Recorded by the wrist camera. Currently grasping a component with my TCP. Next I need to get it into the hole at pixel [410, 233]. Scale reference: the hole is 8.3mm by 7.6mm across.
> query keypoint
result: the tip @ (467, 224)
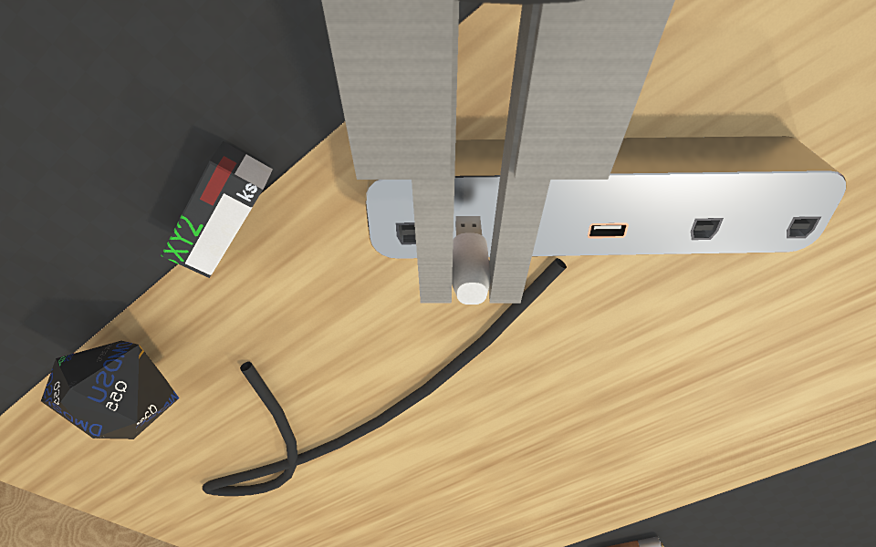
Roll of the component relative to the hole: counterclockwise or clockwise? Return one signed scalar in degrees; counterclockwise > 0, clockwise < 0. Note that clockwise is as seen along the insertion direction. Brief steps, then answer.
Across its tip, its midline runs from (455, 224) to (479, 224)
Matched to the hole, that would run from (455, 224) to (479, 224)
So it's rolled about 0°
Answer: 0
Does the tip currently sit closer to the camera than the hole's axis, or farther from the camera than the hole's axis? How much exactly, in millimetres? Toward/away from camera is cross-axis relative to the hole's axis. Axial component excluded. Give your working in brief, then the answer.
Tip at (467, 224), hole at (410, 233)
Gap along the axis ≈ 9.4 mm
Pushed straight in, it lands at (465, 209)
Its miss has a component of 22.4 px closer to the camera
Scale that way ≈ 2.39 px/mm
Offset = 22.4 / 2.39 = 9.4 mm
Answer: 9.4 mm closer
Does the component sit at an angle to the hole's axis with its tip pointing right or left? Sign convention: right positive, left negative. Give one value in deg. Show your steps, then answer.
Tip at (467, 224)
30 mm back along its center line: (471, 284)
If it were straight, that would be at (474, 283)
The difference has a component of 2.8 px left
At about 3.5 px/mm, that's 2.8 / 3.5 = 0.8 mm
Its tail end leans asin(0.8 / 30) = 2° that way, so its tip points right
Answer: 2
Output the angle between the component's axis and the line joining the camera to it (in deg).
34
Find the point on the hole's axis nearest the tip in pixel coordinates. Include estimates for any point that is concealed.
(410, 249)
